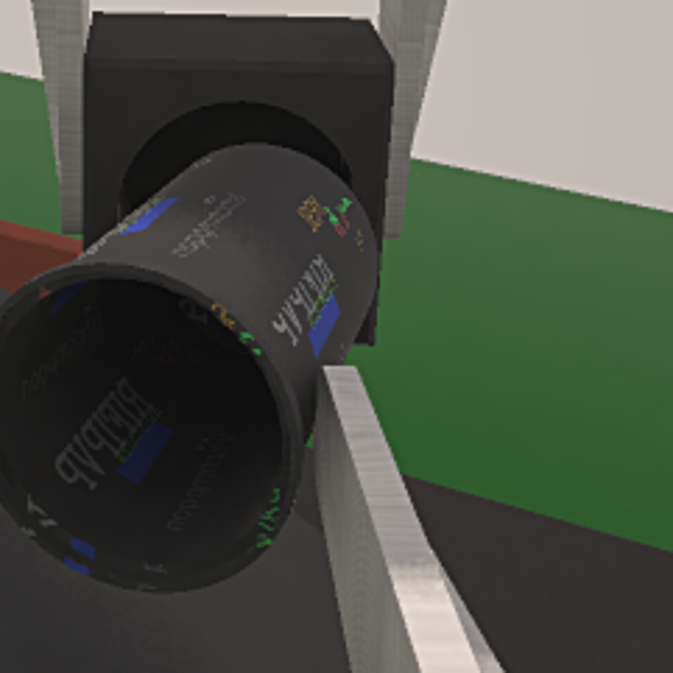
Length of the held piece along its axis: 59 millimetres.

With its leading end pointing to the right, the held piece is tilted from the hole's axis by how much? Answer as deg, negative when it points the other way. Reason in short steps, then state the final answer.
Leading end at (264, 255)
50 mm back along its center line: (153, 397)
If it were straight, that would be at (294, 429)
The difference has a component of 135.1 px to the left
At about 8.35 px/mm, that's 135.1 / 8.35 = 16.2 mm
Its tail end leans asin(16.2 / 50) = 19° that way, so its leading end points to the right
Answer: 19
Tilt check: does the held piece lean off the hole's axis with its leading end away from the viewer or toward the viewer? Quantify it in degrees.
Away, 6°
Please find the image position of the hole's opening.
(238, 216)
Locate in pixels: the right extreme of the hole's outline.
(357, 197)
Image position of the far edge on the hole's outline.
(255, 323)
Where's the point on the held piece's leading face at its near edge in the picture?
(250, 144)
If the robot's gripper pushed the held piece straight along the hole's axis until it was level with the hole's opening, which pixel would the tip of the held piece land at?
(257, 216)
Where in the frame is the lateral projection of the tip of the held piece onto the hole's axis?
(243, 254)
